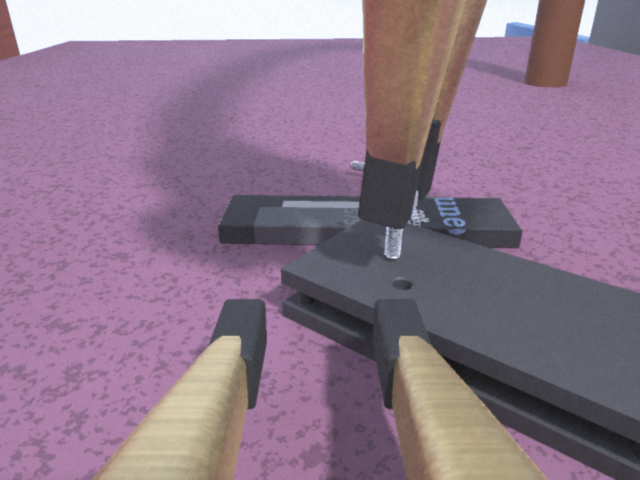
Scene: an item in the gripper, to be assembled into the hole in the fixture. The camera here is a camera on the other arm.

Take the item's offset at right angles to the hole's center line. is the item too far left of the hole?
yes
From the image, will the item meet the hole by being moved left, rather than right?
No
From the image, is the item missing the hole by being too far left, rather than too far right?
Yes
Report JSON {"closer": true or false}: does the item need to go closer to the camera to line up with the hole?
{"closer": true}
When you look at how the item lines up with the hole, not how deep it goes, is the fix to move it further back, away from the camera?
No
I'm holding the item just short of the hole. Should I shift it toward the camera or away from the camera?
I should shift it toward the camera.
